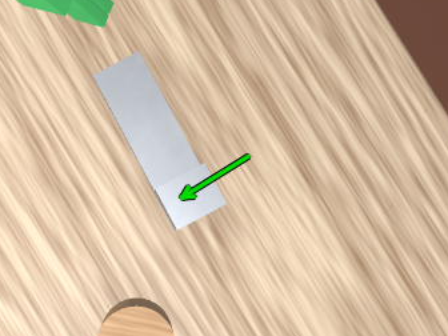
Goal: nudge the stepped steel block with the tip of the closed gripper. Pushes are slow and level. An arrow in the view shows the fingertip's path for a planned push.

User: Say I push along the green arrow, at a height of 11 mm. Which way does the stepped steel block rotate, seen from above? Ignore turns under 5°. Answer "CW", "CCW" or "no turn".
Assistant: CW
